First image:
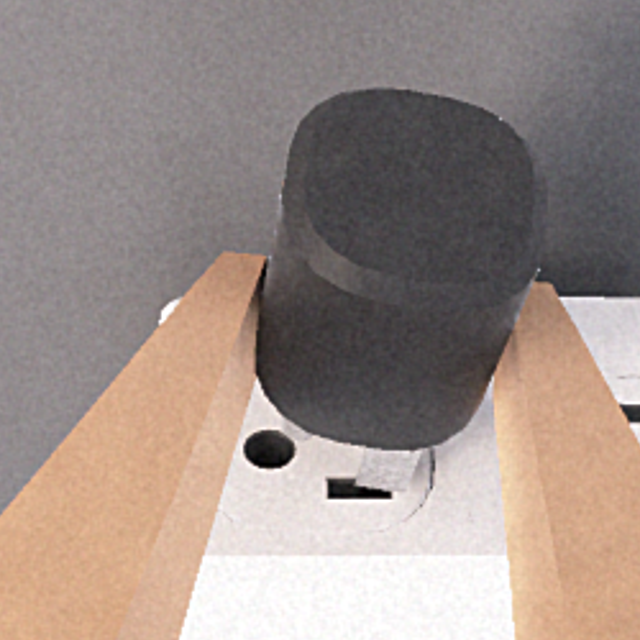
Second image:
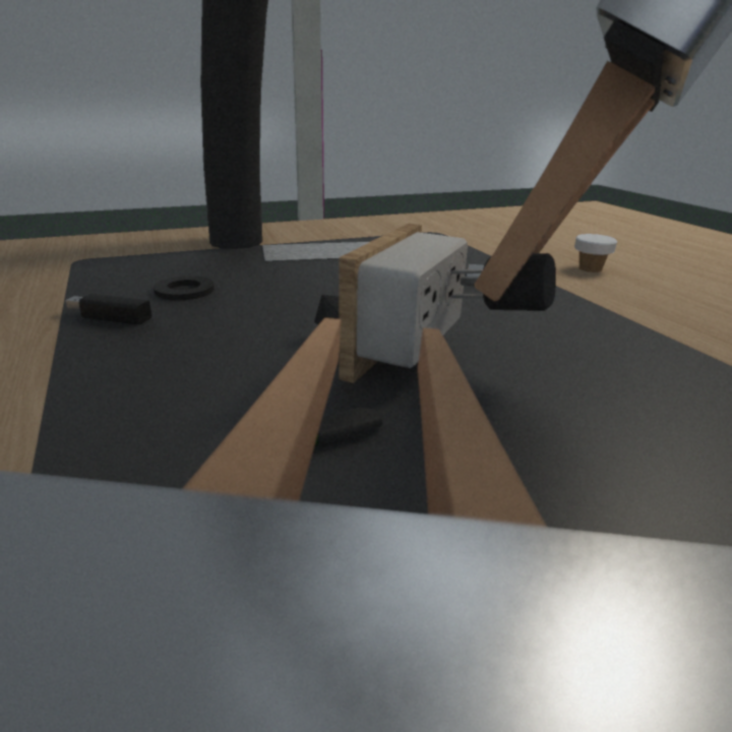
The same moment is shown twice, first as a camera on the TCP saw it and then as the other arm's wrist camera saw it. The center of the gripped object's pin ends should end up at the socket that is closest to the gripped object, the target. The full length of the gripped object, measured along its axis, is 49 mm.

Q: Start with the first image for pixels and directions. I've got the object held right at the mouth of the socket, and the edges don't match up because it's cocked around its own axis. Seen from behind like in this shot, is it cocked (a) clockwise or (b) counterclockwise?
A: a
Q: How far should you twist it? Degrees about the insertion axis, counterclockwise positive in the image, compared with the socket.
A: +7
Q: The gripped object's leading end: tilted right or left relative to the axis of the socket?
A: Left
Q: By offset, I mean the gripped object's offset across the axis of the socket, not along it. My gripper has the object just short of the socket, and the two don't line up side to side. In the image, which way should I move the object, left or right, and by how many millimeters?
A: Left, 3.4 mm
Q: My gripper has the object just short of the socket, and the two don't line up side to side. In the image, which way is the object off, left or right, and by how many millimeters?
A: Right, 3.4 mm
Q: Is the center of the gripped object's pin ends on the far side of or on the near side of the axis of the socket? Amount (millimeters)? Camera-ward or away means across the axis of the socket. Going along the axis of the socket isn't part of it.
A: Far side, 0.8 mm
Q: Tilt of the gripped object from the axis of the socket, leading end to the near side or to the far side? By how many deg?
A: Far side, 11°
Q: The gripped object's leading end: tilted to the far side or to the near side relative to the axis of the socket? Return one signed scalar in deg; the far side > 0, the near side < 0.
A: +11
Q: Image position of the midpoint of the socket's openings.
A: [316, 449]
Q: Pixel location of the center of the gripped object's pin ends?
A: [344, 434]
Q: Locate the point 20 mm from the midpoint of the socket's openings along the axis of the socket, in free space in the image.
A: [323, 336]
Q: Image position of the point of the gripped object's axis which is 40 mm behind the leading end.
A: [403, 239]
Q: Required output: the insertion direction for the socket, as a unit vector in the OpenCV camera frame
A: [-0.05, 0.69, 0.72]
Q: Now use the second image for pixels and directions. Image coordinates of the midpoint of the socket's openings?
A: [454, 279]
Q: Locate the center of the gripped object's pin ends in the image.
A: [456, 282]
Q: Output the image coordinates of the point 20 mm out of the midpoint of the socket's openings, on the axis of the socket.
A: [491, 285]
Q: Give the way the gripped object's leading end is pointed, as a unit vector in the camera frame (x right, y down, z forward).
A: [-0.84, -0.07, 0.54]
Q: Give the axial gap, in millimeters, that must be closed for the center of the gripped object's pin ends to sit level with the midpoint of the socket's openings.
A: 2.3 mm
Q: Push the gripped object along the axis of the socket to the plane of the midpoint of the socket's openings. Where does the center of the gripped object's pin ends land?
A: [452, 281]
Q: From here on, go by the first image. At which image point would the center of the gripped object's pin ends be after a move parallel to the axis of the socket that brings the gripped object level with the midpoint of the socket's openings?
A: [343, 446]
